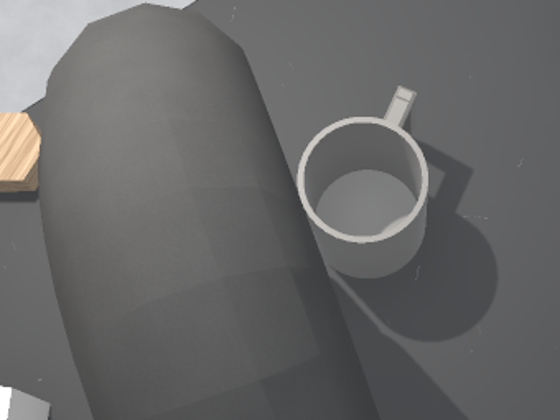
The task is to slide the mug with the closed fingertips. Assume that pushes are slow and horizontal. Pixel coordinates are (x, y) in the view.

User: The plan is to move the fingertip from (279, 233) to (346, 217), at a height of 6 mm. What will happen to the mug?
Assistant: It slides along with almost no turn.
